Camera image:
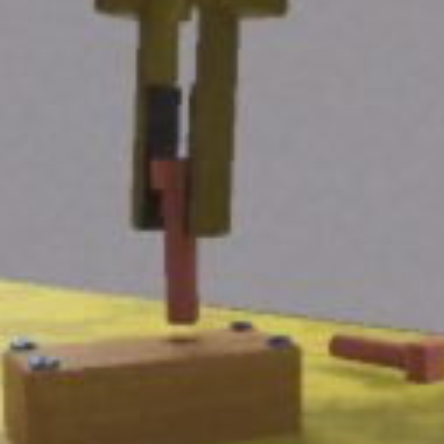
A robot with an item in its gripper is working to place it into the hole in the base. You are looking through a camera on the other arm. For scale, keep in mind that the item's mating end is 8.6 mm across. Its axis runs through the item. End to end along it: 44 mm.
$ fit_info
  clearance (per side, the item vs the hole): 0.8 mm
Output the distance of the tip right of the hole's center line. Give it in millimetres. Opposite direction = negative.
0.3
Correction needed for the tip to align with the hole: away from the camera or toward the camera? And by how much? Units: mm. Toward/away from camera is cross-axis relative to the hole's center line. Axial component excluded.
Can't tell exactly from this view: probably between 12.0 mm toward and 9.0 mm away. I'd look again from closer, or from another side.
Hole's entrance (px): (182, 340)
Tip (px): (182, 323)
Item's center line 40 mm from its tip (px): (178, 172)
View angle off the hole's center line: 80 degrees
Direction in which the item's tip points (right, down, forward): [0.01, 0.99, 0.12]
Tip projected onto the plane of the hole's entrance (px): (183, 339)
